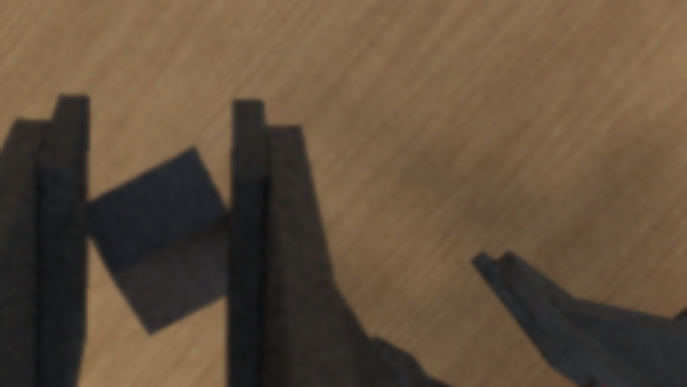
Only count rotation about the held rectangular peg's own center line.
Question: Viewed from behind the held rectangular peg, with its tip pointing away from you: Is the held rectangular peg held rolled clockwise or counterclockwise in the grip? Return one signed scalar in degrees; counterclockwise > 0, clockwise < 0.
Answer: 29
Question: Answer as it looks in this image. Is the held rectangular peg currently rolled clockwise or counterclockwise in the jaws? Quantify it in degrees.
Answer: counterclockwise, 29°
